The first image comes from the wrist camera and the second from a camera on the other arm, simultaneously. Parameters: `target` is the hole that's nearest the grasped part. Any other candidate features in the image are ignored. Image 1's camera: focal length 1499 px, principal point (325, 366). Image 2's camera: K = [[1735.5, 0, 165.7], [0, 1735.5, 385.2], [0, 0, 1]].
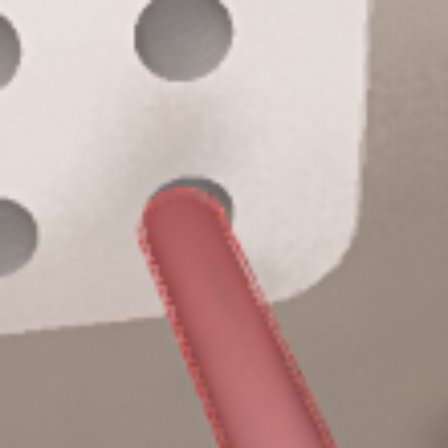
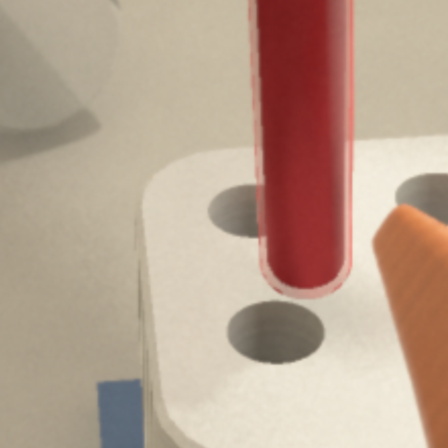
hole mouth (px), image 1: (188, 217)
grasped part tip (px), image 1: (178, 222)
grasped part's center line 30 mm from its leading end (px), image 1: (263, 414)
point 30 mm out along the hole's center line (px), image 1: (249, 388)
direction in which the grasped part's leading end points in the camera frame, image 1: [-0.31, -0.62, 0.72]
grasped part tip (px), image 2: (306, 271)
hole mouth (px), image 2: (275, 331)
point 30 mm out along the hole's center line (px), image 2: (282, 69)
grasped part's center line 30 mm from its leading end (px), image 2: (300, 10)
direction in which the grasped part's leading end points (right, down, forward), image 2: [0.07, 0.69, 0.72]
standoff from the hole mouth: 6 mm
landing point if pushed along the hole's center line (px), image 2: (304, 317)
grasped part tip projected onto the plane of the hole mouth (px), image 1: (169, 193)

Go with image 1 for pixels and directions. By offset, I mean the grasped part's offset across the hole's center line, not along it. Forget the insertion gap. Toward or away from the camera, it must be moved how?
Away from the camera

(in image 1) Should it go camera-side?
No.

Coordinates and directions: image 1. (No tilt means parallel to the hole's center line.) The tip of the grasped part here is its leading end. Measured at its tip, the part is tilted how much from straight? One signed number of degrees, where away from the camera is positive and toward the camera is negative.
-4°

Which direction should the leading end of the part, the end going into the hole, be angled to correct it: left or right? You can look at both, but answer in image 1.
right

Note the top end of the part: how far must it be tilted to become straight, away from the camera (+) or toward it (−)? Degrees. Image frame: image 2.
4°

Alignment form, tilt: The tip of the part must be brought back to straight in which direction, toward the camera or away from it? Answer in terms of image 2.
The tip must be brought back 4° toward the camera.
